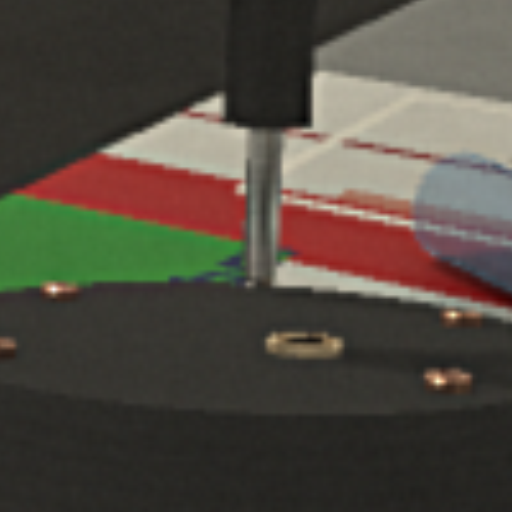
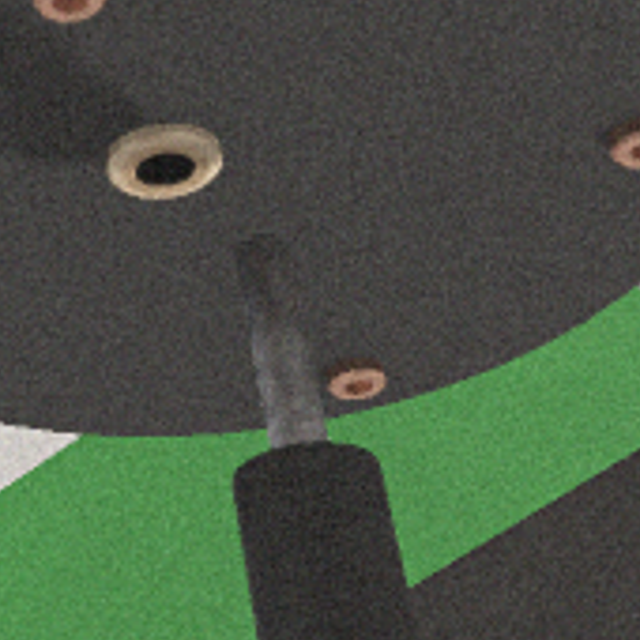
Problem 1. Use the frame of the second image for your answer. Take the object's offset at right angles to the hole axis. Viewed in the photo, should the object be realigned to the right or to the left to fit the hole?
Left
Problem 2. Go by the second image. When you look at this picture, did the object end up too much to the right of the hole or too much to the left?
right
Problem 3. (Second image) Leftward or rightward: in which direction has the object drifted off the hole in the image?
Rightward
